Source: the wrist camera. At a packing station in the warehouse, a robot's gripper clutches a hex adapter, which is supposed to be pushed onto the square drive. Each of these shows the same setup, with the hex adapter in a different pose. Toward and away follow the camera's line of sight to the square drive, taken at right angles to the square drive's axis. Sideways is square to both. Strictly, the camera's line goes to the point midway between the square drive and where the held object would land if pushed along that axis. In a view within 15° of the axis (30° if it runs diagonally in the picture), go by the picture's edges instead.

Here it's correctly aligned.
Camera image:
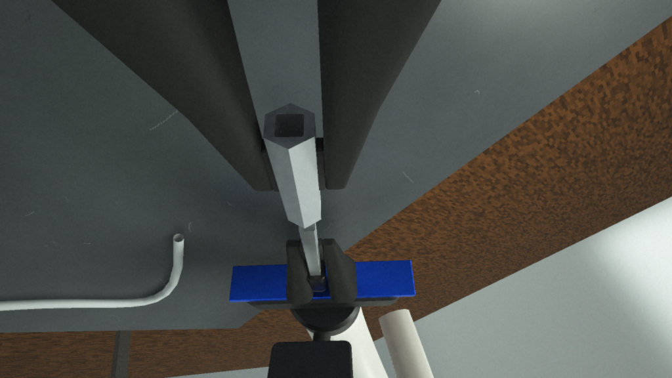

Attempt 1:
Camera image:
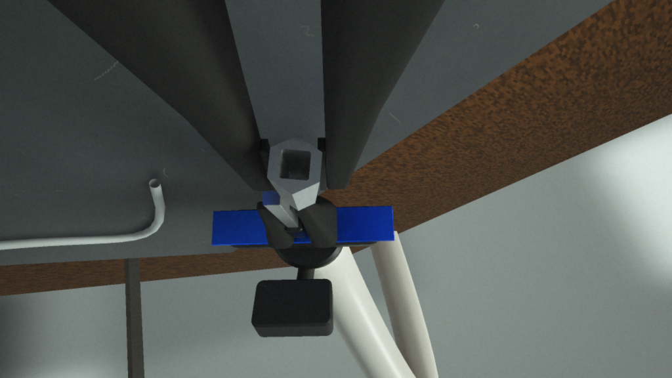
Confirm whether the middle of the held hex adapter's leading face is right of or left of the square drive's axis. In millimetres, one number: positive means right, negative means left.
10.6

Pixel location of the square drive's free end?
(271, 196)

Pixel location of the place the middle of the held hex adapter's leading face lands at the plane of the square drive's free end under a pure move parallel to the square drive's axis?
(300, 193)

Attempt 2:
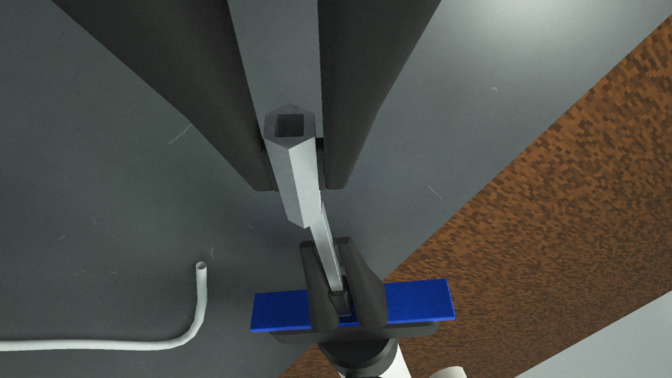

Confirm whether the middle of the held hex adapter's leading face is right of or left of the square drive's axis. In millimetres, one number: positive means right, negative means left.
-3.7

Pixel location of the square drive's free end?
(314, 207)

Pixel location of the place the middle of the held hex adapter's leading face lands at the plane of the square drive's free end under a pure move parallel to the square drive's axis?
(305, 213)

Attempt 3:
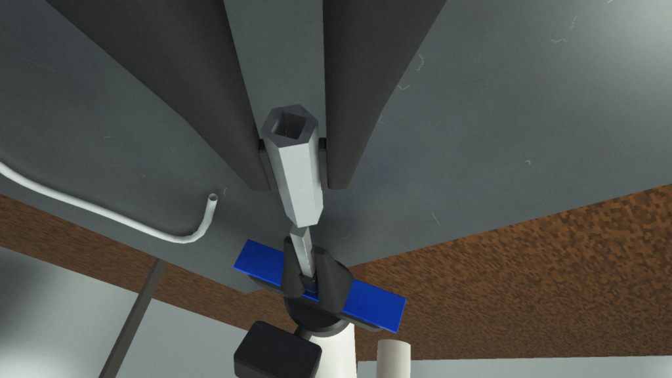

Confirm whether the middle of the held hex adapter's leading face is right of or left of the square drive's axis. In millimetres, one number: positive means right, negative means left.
3.7

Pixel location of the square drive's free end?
(299, 228)

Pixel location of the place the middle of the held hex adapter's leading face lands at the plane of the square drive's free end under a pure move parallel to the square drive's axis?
(308, 233)

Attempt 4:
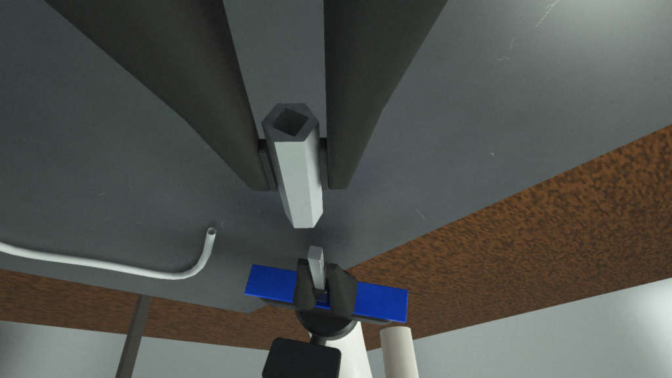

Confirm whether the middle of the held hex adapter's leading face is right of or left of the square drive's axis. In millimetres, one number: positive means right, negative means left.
-1.6

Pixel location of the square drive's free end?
(315, 252)

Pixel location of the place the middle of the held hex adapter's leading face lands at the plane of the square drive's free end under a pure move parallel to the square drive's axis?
(311, 251)

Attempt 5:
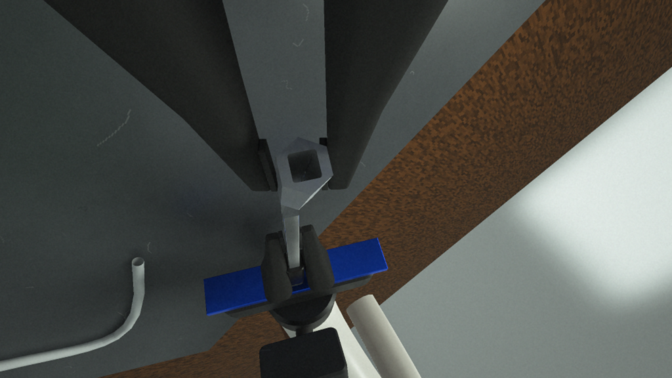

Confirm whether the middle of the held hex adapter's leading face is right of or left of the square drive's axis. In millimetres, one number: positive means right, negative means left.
2.2

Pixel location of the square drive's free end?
(289, 210)

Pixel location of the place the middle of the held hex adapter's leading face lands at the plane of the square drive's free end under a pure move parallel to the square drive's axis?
(295, 208)

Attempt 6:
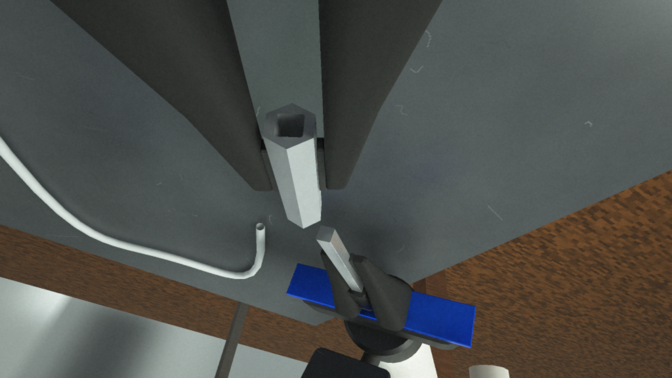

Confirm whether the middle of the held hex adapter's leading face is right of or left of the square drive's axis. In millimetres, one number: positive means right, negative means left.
-3.0

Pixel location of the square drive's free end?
(325, 233)

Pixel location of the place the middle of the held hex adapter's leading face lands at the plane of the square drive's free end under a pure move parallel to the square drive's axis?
(318, 231)

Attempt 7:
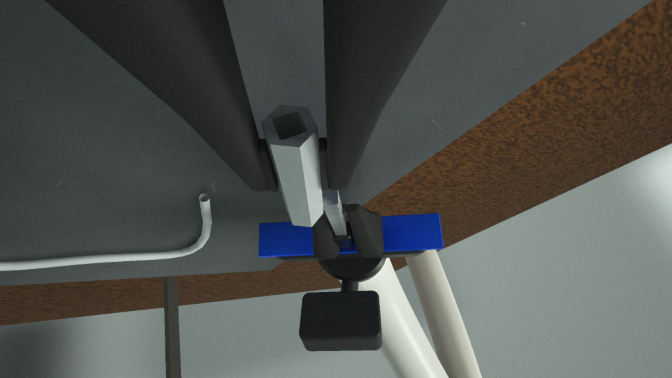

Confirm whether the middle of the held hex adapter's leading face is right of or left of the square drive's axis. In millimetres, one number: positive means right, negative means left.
-10.6

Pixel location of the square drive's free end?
(329, 196)

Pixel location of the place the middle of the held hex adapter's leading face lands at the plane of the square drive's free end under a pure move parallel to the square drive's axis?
(305, 212)
